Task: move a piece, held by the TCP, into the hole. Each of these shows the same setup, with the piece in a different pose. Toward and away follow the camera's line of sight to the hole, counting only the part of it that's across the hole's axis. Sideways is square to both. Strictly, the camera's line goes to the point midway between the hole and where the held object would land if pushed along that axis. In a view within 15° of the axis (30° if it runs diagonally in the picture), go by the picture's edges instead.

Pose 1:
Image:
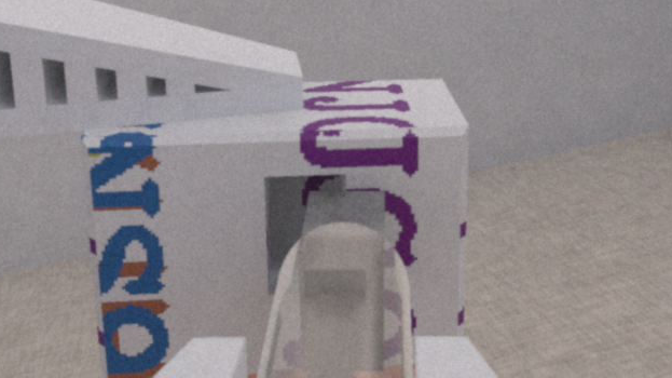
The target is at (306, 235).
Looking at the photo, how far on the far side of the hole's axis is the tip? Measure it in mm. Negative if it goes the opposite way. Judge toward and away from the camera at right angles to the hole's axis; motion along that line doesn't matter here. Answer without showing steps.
0

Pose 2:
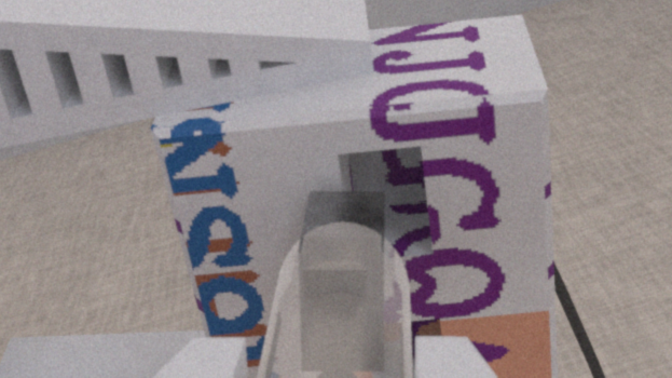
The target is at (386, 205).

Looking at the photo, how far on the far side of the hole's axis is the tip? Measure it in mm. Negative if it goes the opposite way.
4

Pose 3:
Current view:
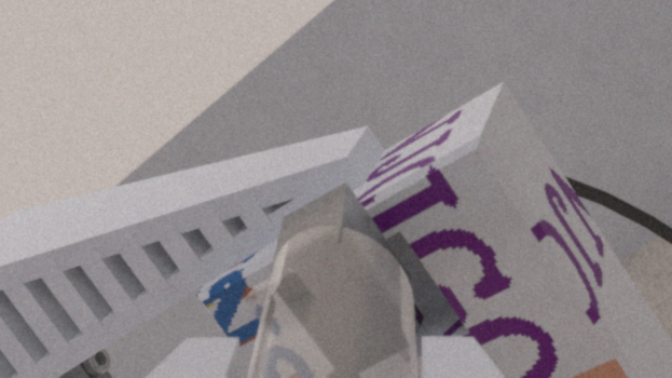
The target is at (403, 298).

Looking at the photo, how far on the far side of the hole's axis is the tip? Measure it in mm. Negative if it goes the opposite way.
-5

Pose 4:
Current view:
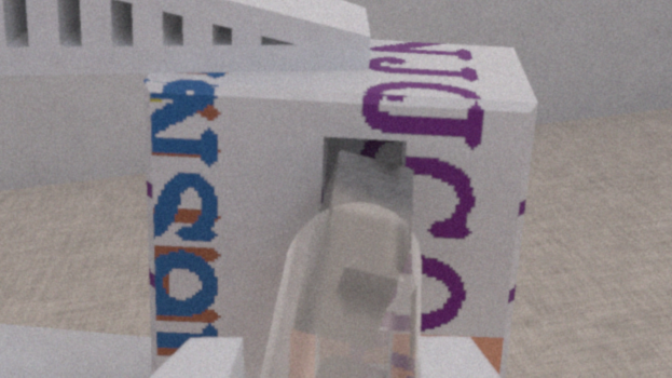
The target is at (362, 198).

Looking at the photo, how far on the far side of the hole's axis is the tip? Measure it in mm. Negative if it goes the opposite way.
0

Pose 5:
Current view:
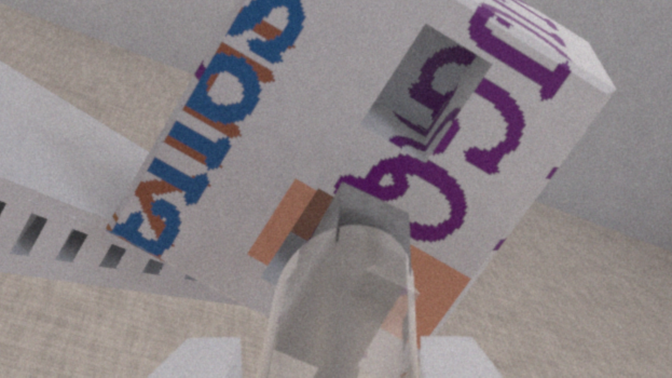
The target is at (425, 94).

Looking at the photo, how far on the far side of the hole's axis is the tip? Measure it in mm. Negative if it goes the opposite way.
16

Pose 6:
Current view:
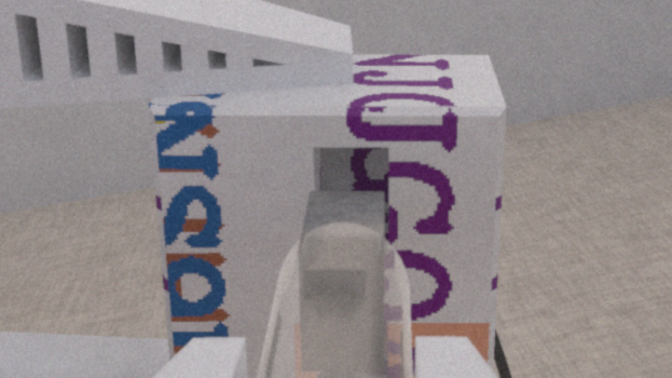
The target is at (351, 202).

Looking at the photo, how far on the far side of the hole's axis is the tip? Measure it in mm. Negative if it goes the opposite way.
0

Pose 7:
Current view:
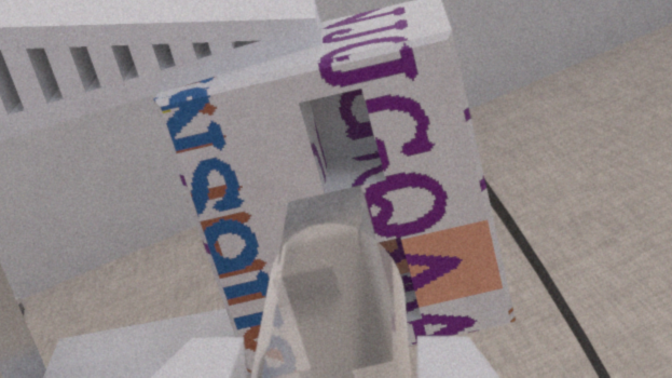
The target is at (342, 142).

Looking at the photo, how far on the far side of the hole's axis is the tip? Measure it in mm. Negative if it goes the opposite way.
0

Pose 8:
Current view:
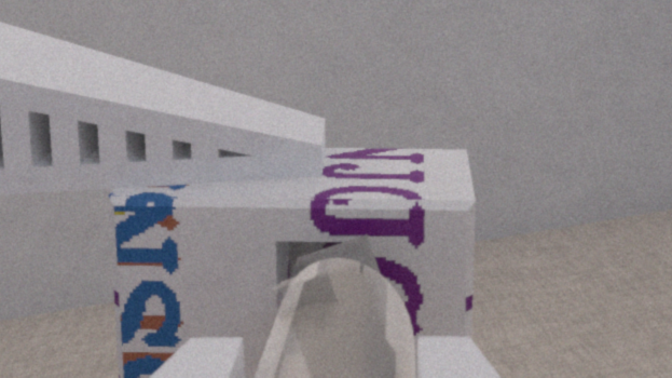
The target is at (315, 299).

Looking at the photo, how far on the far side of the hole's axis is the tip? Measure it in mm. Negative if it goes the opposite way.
-3
